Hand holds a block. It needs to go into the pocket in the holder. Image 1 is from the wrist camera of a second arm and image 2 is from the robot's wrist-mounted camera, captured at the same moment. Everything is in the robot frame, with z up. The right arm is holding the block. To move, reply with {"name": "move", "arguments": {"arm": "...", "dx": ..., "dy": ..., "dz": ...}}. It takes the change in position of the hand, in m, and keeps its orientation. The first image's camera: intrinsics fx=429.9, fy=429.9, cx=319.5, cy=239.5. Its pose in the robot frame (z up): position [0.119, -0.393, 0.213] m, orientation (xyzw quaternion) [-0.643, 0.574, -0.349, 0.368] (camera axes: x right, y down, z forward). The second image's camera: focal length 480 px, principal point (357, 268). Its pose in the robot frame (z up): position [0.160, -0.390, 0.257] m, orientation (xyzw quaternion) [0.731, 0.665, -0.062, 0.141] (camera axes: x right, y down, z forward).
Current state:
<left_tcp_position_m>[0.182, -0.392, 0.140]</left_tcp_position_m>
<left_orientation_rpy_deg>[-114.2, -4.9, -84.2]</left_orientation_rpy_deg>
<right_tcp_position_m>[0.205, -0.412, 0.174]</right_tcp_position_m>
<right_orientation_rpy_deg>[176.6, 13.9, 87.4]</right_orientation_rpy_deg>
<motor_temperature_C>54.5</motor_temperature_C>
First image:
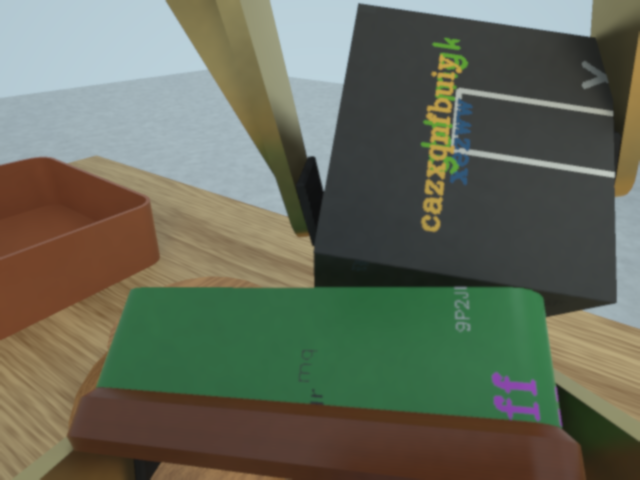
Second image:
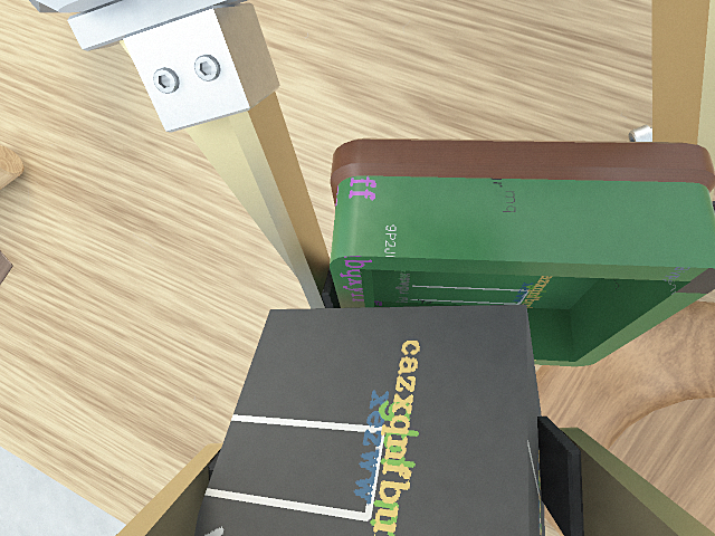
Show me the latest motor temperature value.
54.5 C
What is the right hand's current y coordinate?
-0.412
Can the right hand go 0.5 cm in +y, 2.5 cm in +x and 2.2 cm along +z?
{"name": "move", "arguments": {"arm": "right", "dx": 0.025, "dy": 0.005, "dz": 0.022}}
